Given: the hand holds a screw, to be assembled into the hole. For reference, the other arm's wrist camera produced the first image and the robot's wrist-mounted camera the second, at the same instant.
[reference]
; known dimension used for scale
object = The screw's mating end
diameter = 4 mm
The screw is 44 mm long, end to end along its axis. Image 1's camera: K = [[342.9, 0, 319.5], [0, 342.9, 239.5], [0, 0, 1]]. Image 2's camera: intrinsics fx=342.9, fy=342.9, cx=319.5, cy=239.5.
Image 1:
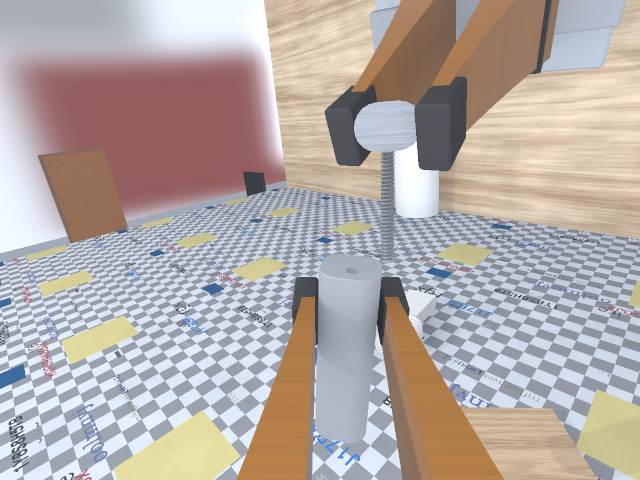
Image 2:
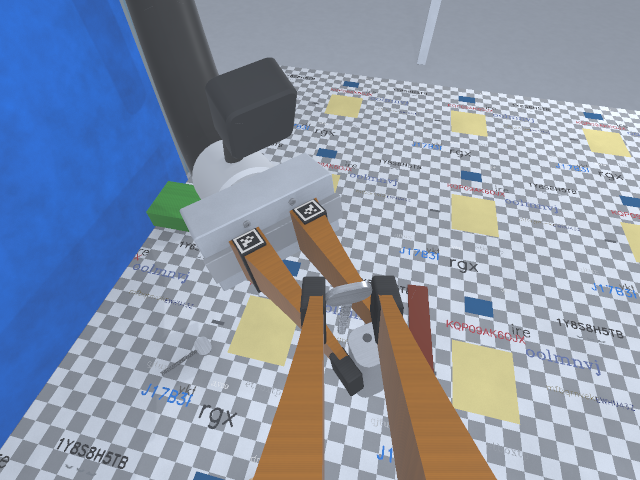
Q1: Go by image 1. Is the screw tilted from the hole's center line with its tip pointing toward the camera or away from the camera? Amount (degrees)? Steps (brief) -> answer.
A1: Tip at (387, 260)
30 mm back along its center line: (387, 156)
If it were straight, that would be at (398, 157)
The difference has a component of 0.8 px away from the camera
At about 0.52 px/mm, that's 0.8 / 0.52 = 1.5 mm
Its back end leans asin(1.5 / 30) = 3° that way, so its tip points toward the camera
Answer: Toward, 3°

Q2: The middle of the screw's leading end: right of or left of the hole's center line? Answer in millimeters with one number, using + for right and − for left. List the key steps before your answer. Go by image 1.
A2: Tip at (387, 260), hole at (352, 270)
Gap along the axis ≈ 7.2 mm
Pushed straight in, it lands at (385, 282)
Its miss has a component of 33.2 px right
Scale that way ≈ 3.24 px/mm
Offset = 33.2 / 3.24 = 10.2 mm
Answer: 10.2

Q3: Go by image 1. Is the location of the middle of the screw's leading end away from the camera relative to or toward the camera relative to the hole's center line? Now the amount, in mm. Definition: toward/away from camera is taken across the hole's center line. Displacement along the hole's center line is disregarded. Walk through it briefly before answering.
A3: Image 1: tip at (387, 260), hole at (352, 270)
Image 2: tip at (341, 330), hole at (367, 337)
Let g be the gap along the axis, d the offset away from image 1's camera, and s the offset to the right in image 1
s ≈ 10.3 mm
In image 1 it looks 3.7 mm out along the axis: 0.9 g + 0.44 d - 0.02 s = 3.7
In image 2 it looks 1.7 mm out along the axis: 0.33 g - 0.8 d - 0.5 s = 1.7
Solving: g = 7.1 mm, d = -5.6 mm
Answer: Toward, 5.6 mm
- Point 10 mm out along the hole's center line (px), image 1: (354, 242)
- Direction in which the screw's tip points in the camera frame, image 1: [0.06, 0.95, 0.30]
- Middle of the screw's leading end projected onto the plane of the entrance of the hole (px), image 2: (341, 336)
